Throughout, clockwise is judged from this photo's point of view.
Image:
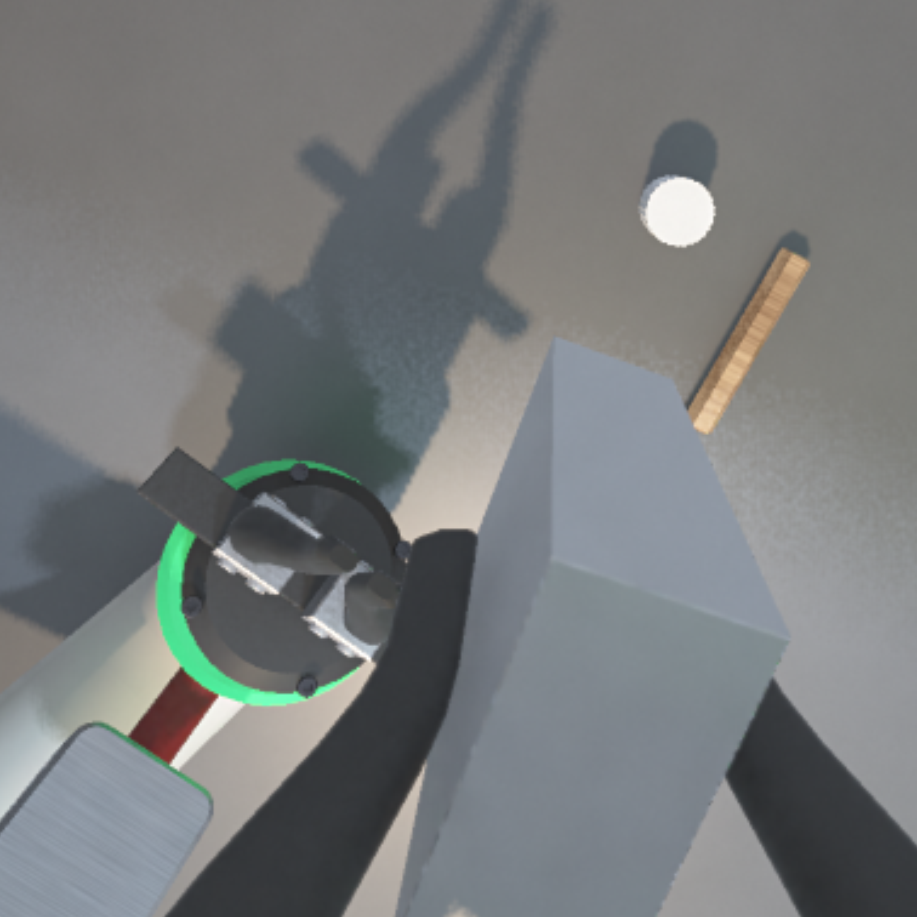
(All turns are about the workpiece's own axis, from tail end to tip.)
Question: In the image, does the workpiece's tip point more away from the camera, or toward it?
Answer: away
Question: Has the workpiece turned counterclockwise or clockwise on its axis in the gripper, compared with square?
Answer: clockwise
